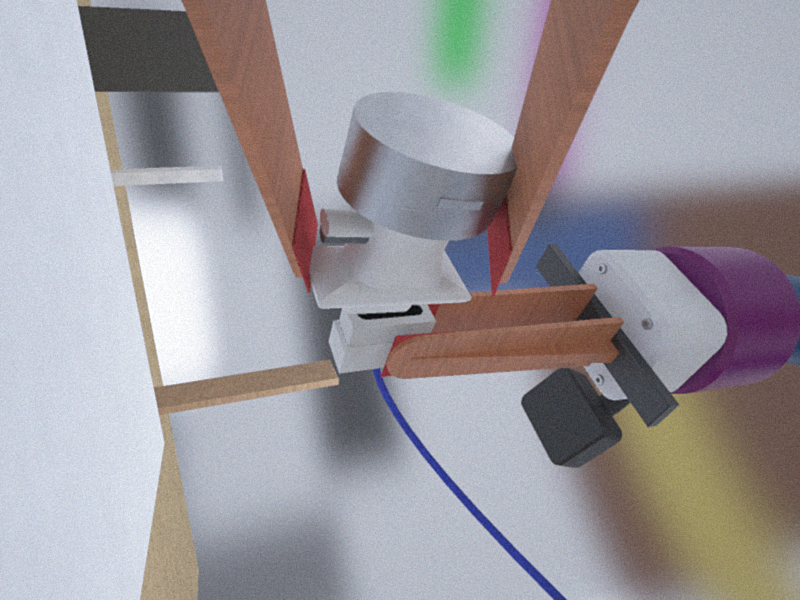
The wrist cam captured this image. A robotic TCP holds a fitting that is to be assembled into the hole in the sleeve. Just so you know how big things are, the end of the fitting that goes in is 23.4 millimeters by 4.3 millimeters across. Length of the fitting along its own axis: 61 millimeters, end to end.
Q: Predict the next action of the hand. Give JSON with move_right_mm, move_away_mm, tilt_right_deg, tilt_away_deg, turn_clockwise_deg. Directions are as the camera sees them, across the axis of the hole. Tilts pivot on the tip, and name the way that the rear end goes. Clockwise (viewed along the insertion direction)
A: {"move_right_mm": 5.0, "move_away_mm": 15.4, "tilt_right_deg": -2, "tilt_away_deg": -1, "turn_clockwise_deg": 0}
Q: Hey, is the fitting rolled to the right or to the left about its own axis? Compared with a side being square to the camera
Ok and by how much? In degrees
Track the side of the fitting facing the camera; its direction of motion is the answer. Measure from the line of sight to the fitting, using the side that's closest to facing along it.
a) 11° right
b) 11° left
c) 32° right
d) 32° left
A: c
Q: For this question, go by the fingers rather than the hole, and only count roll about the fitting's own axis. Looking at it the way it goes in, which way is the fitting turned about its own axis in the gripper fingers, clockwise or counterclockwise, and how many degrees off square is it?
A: 21° counterclockwise
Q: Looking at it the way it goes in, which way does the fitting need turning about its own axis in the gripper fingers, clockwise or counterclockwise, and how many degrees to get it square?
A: 21° clockwise
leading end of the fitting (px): (375, 307)
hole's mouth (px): (390, 311)
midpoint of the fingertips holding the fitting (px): (401, 259)
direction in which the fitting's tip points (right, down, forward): [-0.29, 0.70, 0.66]
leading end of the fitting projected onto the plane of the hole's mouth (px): (366, 337)
